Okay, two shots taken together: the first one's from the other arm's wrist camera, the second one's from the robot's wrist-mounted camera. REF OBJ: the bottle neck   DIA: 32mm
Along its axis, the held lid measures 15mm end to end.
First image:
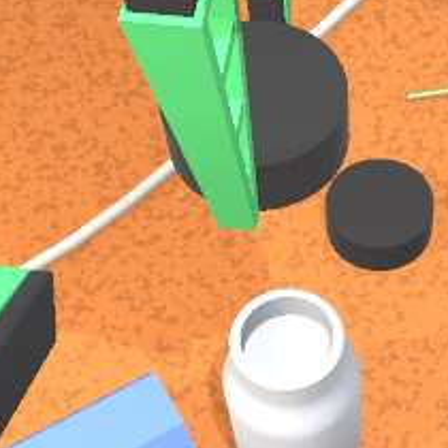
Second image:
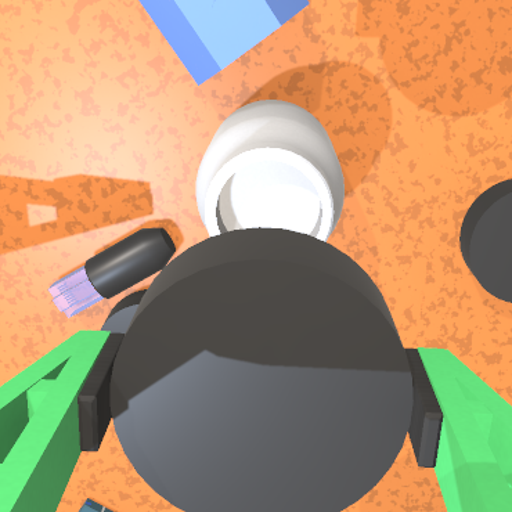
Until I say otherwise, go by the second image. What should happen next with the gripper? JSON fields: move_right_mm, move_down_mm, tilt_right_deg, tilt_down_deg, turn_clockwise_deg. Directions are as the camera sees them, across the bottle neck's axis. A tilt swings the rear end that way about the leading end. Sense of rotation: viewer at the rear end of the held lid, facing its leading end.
{"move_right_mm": -0.3, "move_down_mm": 0.5, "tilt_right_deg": 0, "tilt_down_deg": 0, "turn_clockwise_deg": 0}
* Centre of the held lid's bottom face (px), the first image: (259, 138)
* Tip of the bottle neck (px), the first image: (287, 337)
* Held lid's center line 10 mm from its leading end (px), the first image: (255, 107)
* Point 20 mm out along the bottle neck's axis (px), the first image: (282, 300)
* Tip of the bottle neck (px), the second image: (269, 214)
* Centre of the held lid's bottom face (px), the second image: (263, 356)
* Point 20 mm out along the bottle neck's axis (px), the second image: (268, 235)
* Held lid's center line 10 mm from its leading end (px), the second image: (262, 386)
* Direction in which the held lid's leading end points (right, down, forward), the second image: [-0.02, -0.39, 0.92]
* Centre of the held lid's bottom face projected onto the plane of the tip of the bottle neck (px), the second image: (270, 212)
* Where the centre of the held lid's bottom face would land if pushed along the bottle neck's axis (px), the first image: (285, 335)
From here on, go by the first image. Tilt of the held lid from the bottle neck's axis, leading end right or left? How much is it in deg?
0°
